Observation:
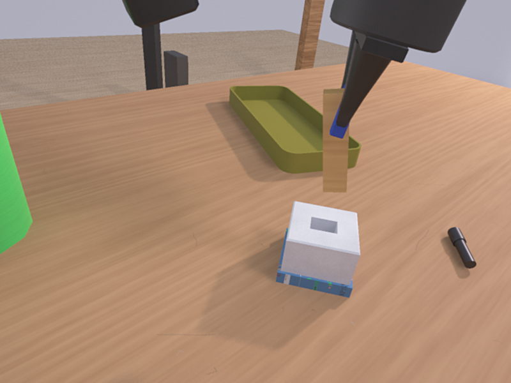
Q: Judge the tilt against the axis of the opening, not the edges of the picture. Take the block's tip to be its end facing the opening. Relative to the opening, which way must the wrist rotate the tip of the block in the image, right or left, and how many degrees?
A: Left, 11 degrees
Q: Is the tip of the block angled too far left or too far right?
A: Too far right
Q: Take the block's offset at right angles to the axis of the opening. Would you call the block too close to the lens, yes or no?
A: Yes
